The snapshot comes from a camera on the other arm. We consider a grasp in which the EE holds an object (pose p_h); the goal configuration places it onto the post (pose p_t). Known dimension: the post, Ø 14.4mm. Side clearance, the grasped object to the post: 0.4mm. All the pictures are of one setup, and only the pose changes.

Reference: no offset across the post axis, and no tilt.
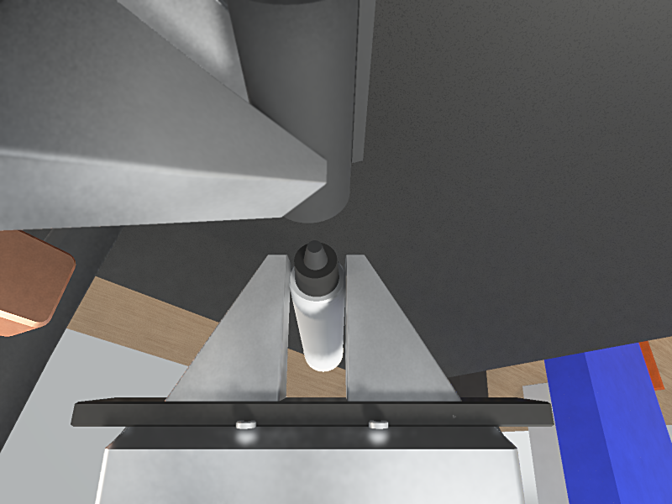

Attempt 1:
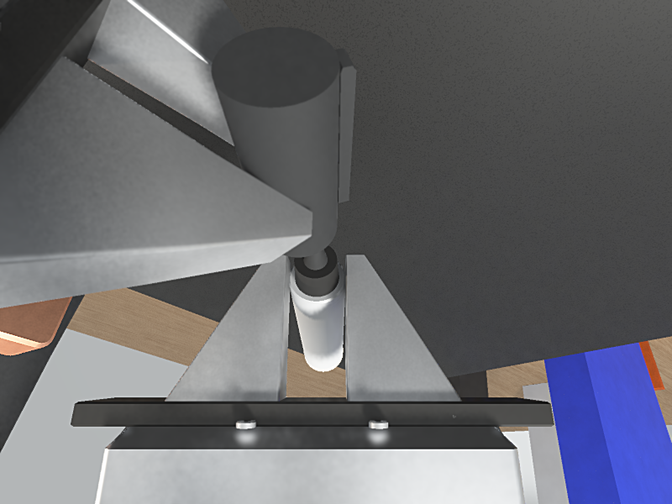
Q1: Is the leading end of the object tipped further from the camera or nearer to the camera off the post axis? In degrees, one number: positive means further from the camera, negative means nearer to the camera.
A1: 5

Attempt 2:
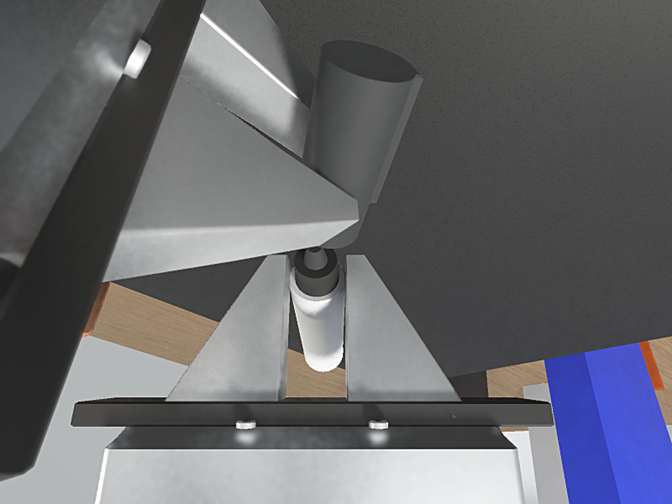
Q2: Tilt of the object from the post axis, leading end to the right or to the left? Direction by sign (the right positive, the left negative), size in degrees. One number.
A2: -13
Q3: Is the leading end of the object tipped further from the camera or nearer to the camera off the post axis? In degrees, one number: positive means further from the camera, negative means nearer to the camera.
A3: -9

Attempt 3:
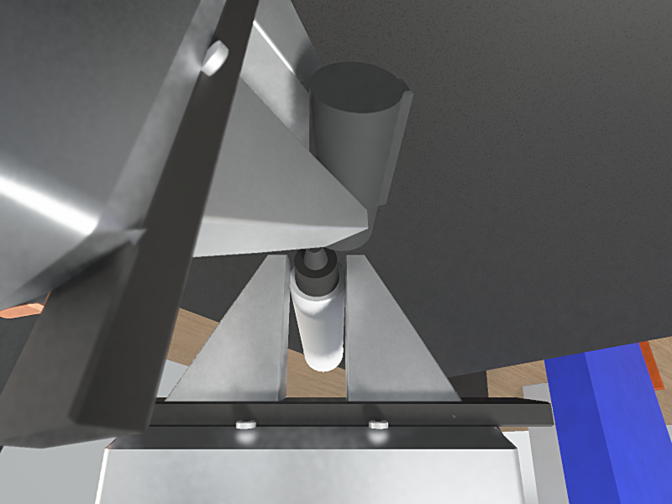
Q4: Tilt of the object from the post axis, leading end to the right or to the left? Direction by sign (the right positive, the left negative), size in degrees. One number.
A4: -4
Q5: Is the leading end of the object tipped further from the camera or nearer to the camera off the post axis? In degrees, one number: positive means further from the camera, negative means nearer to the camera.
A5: -2

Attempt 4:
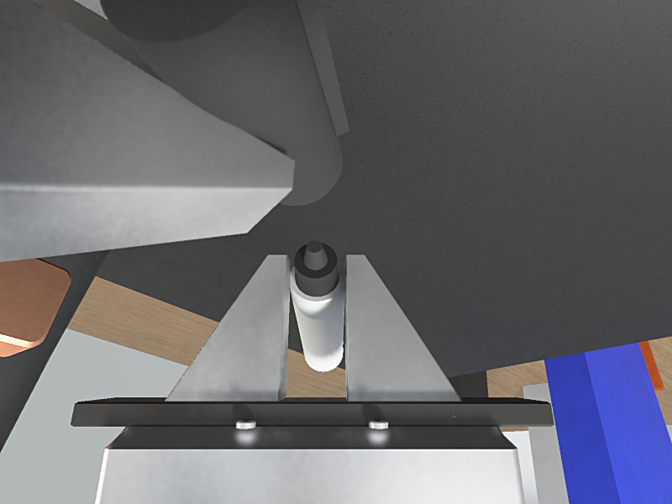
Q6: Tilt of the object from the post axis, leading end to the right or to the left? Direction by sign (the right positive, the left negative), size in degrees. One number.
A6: 12
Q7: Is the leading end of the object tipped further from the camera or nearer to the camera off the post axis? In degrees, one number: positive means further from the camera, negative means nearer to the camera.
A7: 19

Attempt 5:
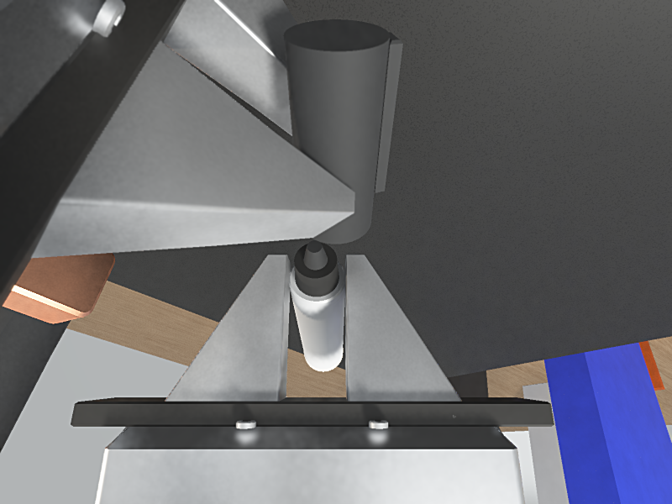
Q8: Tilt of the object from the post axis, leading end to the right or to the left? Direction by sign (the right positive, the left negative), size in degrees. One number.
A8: -1
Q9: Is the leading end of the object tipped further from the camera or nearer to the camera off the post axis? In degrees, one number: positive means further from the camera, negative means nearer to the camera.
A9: -10

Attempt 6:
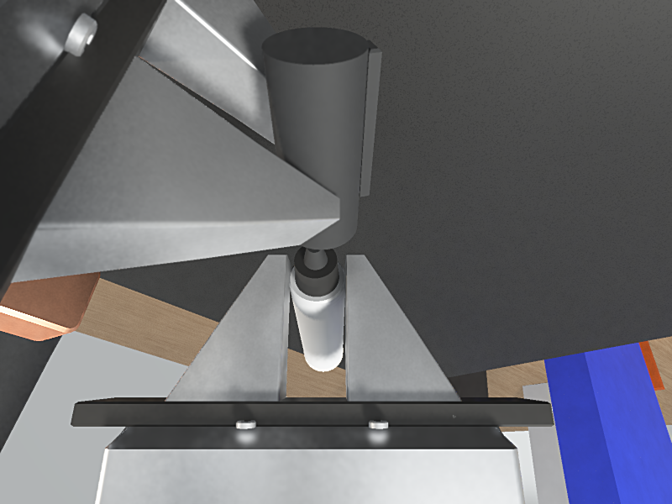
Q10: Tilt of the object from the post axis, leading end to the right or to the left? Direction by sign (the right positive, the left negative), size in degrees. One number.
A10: -1
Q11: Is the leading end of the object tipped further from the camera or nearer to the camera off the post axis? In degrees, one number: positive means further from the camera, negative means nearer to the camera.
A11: -9

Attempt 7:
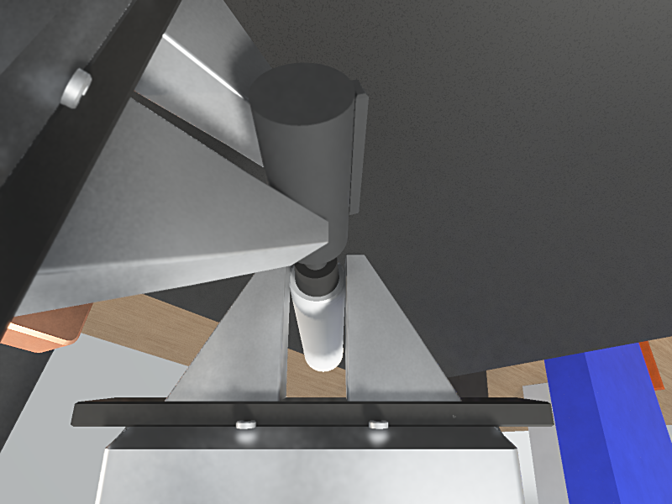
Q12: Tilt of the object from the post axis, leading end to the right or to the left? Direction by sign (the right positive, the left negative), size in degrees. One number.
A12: 0
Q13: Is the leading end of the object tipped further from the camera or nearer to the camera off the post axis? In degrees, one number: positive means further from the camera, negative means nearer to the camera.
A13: 0
